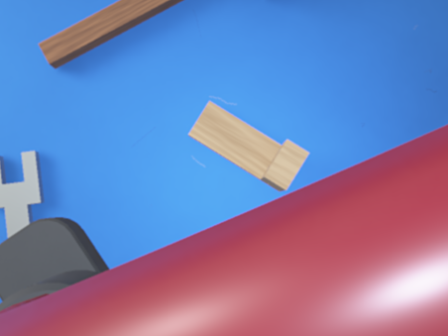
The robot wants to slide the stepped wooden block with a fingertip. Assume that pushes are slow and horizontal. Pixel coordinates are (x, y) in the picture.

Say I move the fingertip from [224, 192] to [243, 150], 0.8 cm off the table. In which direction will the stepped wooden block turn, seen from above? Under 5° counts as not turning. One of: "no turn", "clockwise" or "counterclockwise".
clockwise
